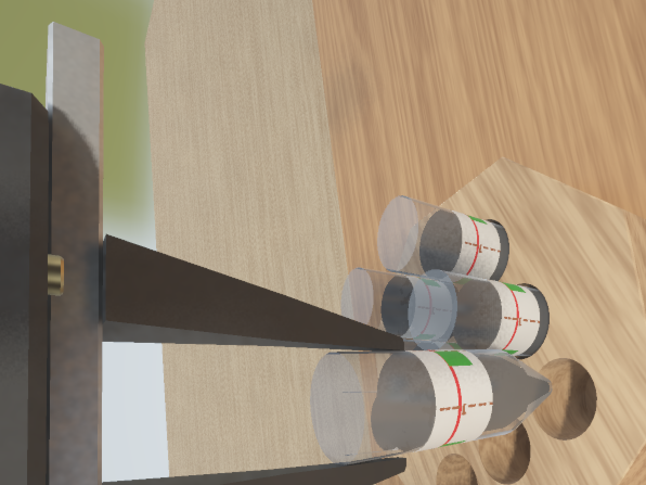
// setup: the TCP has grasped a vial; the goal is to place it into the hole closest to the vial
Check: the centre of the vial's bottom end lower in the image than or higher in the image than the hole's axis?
higher

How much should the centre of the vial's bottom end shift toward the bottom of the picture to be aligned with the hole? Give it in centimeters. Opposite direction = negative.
+0.39

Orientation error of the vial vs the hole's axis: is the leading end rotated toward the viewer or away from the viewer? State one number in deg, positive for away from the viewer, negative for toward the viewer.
+0.7

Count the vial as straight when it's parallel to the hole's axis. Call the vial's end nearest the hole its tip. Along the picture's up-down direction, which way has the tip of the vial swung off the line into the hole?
Upward

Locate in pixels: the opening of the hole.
(561, 399)

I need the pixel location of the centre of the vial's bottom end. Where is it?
(544, 387)

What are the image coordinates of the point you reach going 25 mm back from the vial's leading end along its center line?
(487, 393)

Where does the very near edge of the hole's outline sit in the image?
(596, 398)

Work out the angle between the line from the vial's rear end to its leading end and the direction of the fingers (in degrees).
4.0

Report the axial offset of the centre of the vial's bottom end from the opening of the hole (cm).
0.80

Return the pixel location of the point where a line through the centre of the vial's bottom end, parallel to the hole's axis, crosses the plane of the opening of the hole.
(560, 387)

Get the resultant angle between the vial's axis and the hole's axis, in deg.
3.3
